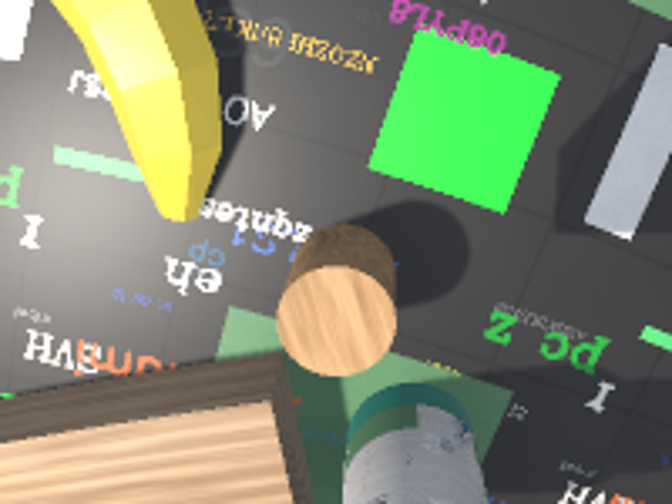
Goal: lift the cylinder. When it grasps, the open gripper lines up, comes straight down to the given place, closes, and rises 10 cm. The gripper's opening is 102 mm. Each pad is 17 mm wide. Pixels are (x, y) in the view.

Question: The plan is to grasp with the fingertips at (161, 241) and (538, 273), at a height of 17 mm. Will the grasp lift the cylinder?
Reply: Yes
